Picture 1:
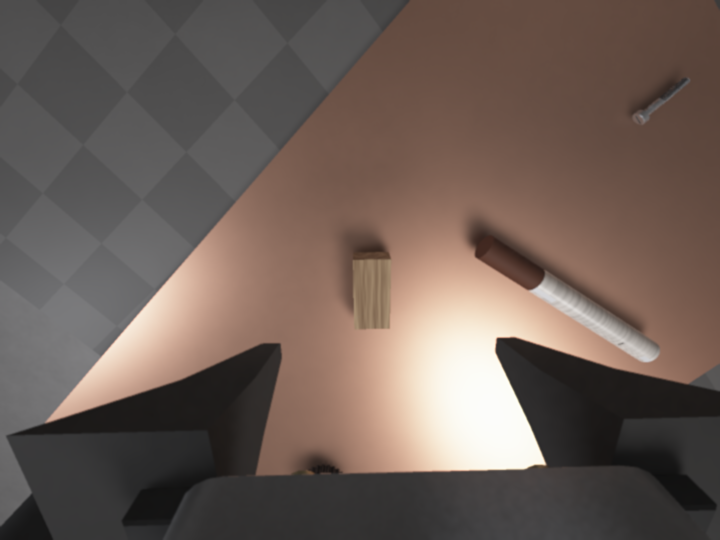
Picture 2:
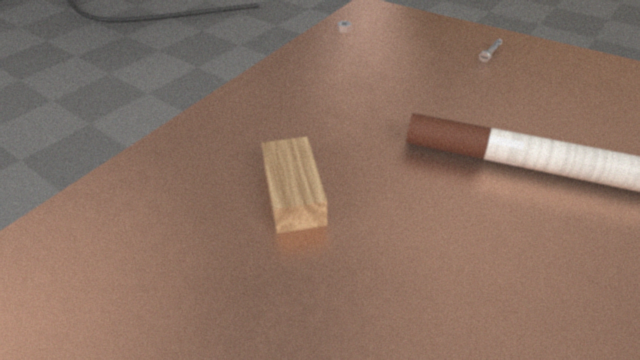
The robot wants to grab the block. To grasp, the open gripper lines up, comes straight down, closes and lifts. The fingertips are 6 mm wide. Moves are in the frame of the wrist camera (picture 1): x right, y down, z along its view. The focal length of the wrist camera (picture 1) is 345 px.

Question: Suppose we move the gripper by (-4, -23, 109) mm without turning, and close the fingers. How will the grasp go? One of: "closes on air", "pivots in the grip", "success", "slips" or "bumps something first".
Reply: success

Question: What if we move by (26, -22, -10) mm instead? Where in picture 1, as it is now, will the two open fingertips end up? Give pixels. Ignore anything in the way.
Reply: (368, 278) and (604, 272)

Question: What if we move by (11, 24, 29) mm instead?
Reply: (328, 395) and (495, 390)
